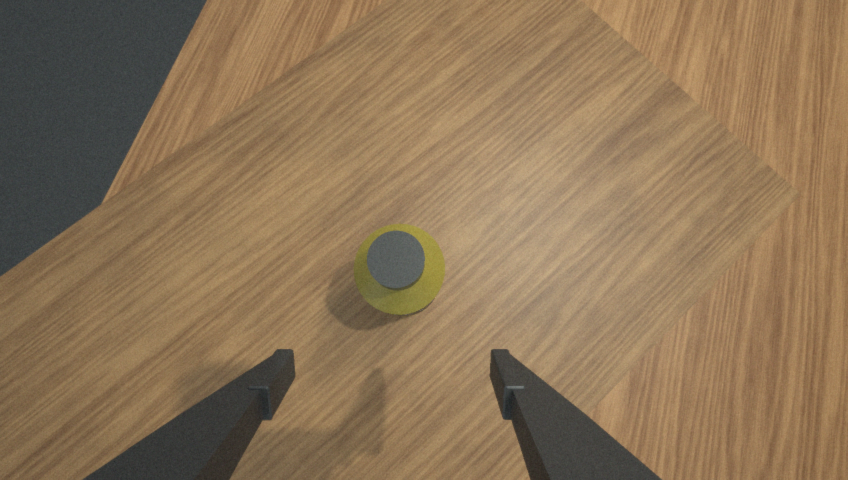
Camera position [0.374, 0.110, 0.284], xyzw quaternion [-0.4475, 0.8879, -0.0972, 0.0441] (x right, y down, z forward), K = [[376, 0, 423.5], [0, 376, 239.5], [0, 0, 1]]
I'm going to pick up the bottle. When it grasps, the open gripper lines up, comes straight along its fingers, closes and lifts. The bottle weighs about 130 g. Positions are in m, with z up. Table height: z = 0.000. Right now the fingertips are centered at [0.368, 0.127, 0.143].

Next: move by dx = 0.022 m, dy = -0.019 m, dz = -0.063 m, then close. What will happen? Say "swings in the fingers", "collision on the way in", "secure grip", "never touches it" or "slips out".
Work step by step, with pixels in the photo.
Open fingertips: [340, 294] and [470, 294]
Their height above the table: 0.080 m
Way in: clear.
The fingers overlap it by 0.007 m from their tips.
They meet a corner or a slope.
That's too steep for friction to hold.
Answer: slips out
